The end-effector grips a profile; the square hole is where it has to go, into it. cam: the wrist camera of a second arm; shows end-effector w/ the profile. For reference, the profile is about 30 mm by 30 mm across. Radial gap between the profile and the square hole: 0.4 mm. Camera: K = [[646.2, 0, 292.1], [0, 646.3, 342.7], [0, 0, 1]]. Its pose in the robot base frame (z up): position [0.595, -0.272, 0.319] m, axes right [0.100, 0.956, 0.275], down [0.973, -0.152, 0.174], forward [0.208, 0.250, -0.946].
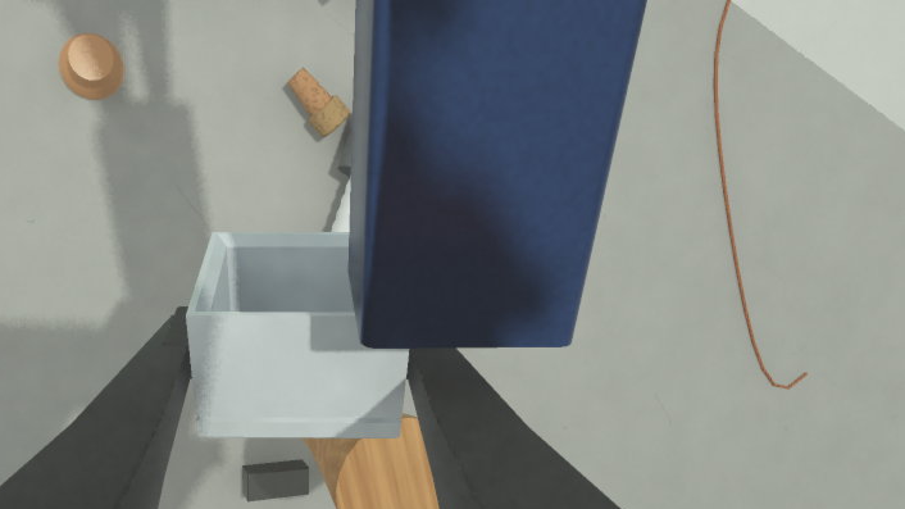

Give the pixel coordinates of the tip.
(447, 301)

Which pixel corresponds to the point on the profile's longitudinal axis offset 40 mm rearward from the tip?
(478, 22)

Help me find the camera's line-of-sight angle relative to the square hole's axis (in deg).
66°

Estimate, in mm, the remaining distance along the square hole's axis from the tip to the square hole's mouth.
3.5 mm

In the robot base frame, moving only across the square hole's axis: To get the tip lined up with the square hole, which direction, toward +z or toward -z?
-z

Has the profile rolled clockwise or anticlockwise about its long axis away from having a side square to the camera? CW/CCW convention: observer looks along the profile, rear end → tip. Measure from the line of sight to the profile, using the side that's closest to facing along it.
Anticlockwise

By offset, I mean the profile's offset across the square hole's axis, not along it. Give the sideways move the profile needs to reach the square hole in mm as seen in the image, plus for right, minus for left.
-25.8 mm

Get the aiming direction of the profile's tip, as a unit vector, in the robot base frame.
[0.95, 0.00, -0.30]

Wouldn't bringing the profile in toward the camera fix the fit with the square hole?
No

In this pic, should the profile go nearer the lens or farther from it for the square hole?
Farther

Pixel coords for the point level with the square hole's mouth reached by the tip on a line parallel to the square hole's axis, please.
(444, 320)

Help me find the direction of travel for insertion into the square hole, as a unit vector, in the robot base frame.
[0.94, 0.00, -0.34]

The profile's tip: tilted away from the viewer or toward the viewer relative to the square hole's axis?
Toward

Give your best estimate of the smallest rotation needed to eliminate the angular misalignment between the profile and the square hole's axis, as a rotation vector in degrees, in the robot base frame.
[0, 2, 0]

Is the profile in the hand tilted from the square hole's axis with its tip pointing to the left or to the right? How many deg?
Right, 1°

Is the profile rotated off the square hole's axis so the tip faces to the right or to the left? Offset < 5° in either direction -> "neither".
neither

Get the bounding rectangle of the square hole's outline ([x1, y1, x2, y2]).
[208, 237, 390, 306]

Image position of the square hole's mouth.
(299, 268)
